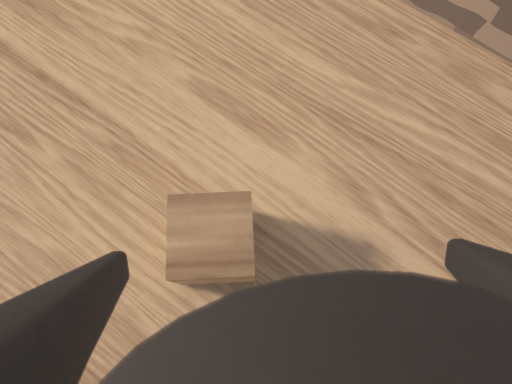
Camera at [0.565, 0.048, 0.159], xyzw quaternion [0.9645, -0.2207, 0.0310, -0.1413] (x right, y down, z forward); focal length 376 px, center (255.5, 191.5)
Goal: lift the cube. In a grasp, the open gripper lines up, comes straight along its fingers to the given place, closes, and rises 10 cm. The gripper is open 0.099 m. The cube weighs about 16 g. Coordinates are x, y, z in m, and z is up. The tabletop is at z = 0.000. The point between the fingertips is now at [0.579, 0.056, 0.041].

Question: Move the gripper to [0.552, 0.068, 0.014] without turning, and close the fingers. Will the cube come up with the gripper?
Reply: Yes

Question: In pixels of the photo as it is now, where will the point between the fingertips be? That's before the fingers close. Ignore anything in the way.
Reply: [203, 269]

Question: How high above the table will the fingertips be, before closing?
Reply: 0.014 m

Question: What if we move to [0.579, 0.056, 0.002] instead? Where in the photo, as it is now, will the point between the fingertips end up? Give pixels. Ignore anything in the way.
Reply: [280, 269]

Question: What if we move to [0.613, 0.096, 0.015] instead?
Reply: [311, 143]

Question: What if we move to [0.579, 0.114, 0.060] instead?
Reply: [204, 77]
